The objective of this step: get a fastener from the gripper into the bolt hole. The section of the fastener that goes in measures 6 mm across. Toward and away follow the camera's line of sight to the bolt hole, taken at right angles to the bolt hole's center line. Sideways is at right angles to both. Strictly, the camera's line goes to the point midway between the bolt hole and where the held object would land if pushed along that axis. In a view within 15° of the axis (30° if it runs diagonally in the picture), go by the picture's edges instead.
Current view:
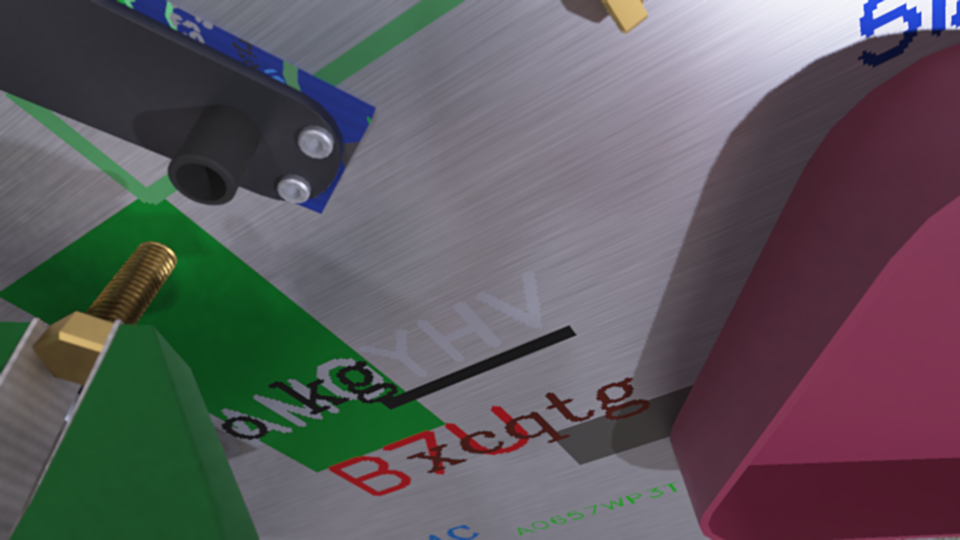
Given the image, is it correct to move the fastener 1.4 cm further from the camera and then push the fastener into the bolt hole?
No. That move goes the wrong way. Tilt the fastener's rear end 5° to the right and 7° further from the camera, pivoting on its leading end. Move the fastener 1.4 cm nearer to the camera. Then guide it straight in.

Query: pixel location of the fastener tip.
(157, 255)

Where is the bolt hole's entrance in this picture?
(201, 182)

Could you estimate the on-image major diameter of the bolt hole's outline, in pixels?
54 px

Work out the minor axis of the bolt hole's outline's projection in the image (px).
33 px

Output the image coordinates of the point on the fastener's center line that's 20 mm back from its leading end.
(88, 350)

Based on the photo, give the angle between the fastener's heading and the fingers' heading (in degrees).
14°

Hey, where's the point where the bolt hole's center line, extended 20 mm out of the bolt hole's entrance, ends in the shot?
(145, 284)

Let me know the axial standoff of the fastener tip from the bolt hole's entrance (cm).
0.5 cm

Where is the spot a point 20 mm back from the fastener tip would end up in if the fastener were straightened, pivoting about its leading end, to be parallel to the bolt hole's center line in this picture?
(97, 363)

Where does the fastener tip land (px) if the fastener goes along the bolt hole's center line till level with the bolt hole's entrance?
(169, 234)

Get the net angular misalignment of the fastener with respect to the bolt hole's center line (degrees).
8°
